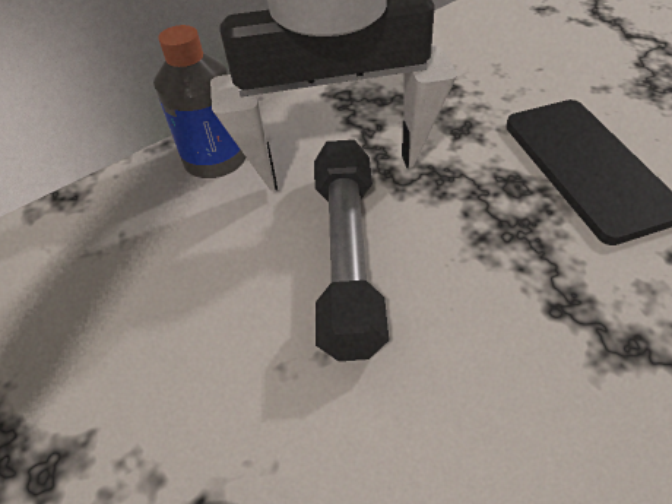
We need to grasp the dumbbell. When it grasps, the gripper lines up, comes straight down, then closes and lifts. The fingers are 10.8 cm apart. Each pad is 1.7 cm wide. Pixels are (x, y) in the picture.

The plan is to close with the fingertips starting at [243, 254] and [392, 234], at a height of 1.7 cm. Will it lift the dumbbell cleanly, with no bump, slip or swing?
Yes.
